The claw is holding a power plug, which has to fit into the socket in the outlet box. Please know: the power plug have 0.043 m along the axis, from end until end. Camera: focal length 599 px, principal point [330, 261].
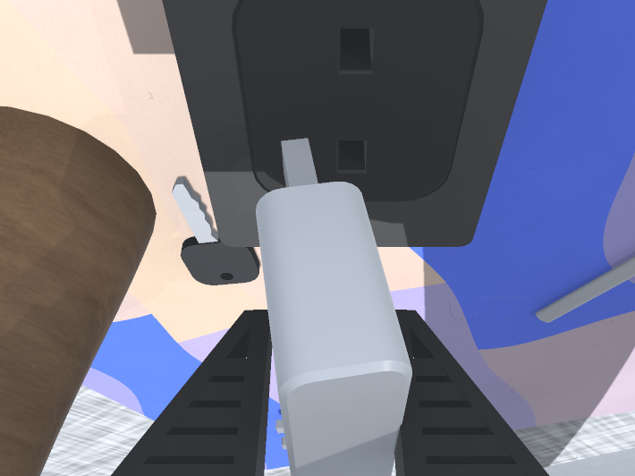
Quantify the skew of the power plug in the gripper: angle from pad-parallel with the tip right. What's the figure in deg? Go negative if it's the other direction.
-10
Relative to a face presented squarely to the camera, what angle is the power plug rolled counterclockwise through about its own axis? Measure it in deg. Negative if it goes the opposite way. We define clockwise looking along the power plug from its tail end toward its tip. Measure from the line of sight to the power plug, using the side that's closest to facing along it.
-5
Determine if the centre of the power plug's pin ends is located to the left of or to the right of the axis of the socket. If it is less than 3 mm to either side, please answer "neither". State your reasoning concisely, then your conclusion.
Tip at [298, 204], socket at [354, 109]
Gap along the axis ≈ 13.0 mm
Pushed straight in, it lands at [300, 150]
Its miss has a component of 53.3 px left
Scale that way ≈ 5.79 px/mm
Offset = 53.3 / 5.79 = 9.2 mm
Final answer: Left
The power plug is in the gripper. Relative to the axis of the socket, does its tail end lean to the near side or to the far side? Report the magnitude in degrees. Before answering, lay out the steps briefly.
If it were straight, the power plug would be seen about 49° from end-on
It's seen about 45° from end-on
Its tail end leans 49 - 45 = 4° to the near side, so its tip points to the far side
Final answer: Near side, 4°
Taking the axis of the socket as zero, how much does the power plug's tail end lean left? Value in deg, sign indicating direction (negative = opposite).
-10
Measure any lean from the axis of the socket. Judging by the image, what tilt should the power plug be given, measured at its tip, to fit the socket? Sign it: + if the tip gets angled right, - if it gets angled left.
10°
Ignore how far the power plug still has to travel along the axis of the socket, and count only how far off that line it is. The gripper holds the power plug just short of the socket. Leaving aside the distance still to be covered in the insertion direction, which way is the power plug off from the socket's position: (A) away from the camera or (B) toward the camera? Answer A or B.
A
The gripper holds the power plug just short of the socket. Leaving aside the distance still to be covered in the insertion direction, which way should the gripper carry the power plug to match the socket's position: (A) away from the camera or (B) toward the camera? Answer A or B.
B
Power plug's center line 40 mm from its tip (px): [341, 431]
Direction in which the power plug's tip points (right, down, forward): [-0.17, -0.76, 0.62]
